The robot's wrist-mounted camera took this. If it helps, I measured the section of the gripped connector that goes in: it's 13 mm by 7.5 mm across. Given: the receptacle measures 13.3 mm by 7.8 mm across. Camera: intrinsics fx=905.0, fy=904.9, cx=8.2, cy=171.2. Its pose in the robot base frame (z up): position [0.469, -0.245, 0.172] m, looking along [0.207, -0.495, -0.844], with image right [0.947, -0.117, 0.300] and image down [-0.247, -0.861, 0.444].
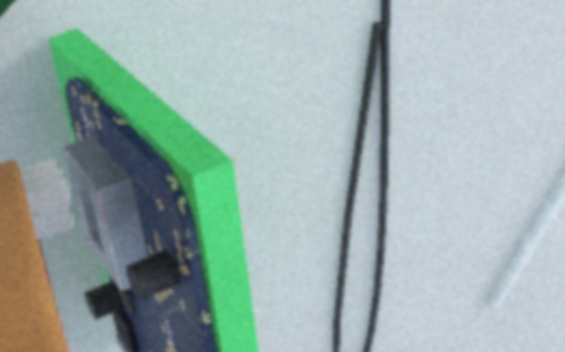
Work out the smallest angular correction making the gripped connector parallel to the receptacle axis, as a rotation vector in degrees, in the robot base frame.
[0, 2, 1]
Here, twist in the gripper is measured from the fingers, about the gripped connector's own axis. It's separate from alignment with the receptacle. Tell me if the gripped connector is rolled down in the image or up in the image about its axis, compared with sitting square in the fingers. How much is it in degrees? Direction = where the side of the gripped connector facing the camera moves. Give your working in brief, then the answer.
Across its leading end, its midline runs from (57,179) to (71,205)
Square in the fingers, that would run from (58,183) to (70,202)
So it's rolled about 13° down in the image
Answer: Down, 13°
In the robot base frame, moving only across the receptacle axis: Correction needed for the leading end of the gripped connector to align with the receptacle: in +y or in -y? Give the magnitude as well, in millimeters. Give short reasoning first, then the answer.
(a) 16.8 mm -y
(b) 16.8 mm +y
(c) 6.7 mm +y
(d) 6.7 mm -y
Move down in the image ≈ 6.5 mm, along [0.11, -0.81, 0.58]
Move away from the camera ≈ 2.6 mm, along [0.08, -0.57, -0.82]
y: 6.5 × -0.81 + 2.6 × -0.57 = -6.7 mm
Answer: d
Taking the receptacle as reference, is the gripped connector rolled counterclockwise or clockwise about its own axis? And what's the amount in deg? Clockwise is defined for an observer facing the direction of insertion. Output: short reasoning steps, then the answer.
Across its leading end, its midline runs from (57,179) to (71,205)
Matched to the receptacle, that would run from (58,183) to (70,202)
So it's rolled about 13° clockwise
Answer: Clockwise, 13°
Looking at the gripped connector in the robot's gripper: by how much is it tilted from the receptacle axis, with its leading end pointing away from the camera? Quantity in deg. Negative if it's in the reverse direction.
-1
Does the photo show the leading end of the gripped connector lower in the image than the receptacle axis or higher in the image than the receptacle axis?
Higher
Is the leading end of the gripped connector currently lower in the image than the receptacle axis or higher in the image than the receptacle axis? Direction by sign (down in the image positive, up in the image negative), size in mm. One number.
-6.5
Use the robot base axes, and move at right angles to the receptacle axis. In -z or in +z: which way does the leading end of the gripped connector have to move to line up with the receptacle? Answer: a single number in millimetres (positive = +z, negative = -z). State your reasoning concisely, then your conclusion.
Move down in the image ≈ 6.5 mm, along [0.11, -0.81, 0.58]
Move away from the camera ≈ 2.6 mm, along [0.08, -0.57, -0.82]
z: 6.5 × 0.58 + 2.6 × -0.82 = 1.6 mm
Answer: 1.6
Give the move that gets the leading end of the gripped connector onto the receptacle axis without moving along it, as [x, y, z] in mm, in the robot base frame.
[0.9, -6.7, 1.6]
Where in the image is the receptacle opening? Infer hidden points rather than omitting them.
(90,218)
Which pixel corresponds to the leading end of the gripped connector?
(64,192)
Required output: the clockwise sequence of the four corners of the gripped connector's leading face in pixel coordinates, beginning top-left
(53,155), (67,181), (75,228), (61,202)
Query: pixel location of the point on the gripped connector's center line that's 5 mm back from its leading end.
(39,201)
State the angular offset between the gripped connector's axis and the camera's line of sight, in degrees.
81°
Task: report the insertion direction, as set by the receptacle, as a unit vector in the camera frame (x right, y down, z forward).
[0.92, -0.36, 0.14]
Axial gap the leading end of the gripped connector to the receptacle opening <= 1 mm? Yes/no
No
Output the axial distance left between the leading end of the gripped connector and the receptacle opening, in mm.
3.4 mm
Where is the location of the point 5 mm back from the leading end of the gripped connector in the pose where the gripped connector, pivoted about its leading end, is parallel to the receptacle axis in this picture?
(40,202)
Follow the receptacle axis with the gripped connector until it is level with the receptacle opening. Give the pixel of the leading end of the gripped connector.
(80,186)
